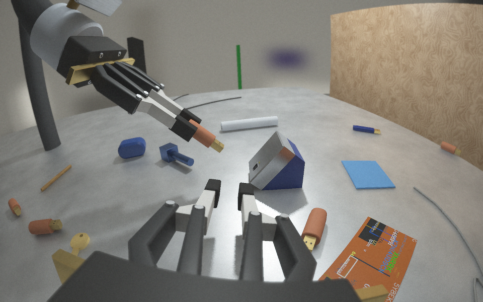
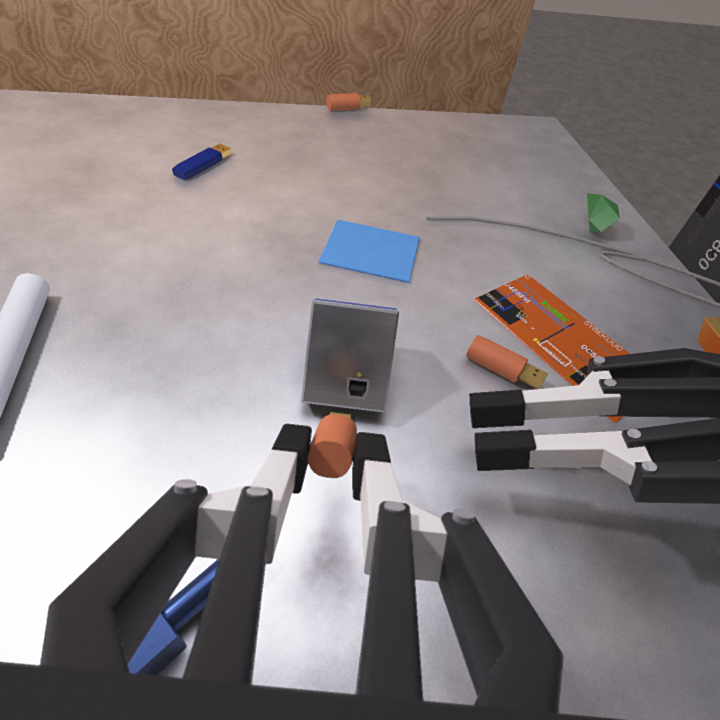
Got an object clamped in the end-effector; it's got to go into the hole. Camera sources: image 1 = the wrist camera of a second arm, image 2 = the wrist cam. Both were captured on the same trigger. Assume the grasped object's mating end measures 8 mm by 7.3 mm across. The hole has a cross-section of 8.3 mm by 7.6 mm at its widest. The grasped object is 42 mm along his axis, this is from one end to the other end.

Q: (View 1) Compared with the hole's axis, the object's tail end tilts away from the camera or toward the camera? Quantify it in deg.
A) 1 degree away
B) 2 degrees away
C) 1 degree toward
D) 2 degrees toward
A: B
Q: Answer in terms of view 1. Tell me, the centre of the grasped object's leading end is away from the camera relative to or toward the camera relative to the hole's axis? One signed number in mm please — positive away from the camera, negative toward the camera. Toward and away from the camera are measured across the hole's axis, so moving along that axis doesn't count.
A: +8.4
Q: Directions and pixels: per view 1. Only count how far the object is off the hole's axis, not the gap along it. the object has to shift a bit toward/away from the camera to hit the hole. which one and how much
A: toward, 8.4 mm
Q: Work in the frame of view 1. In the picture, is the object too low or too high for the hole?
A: It's too low in the picture.
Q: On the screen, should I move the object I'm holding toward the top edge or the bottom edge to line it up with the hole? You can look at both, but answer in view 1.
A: top
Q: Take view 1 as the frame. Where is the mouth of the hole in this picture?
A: (255, 167)
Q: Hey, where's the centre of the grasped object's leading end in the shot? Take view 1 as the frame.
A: (222, 149)
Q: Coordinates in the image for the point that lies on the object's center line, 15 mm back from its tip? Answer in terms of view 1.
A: (209, 140)
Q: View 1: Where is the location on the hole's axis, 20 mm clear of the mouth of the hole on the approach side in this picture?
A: (239, 156)
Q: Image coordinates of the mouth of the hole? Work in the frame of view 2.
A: (357, 388)
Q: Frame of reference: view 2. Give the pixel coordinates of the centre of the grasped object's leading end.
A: (339, 422)
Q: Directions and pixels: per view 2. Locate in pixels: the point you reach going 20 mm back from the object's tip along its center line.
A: (335, 437)
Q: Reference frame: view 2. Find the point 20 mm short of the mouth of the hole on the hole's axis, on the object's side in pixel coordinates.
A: (357, 398)
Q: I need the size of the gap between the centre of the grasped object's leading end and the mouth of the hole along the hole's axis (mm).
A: 35.9
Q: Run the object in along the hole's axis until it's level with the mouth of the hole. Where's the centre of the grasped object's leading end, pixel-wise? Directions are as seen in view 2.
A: (342, 400)
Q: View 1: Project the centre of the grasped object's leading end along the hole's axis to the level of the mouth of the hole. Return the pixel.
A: (250, 168)
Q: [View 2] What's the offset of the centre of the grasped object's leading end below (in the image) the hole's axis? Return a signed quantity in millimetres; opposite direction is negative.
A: +5.8
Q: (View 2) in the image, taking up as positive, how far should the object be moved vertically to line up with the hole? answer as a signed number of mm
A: +5.8 mm
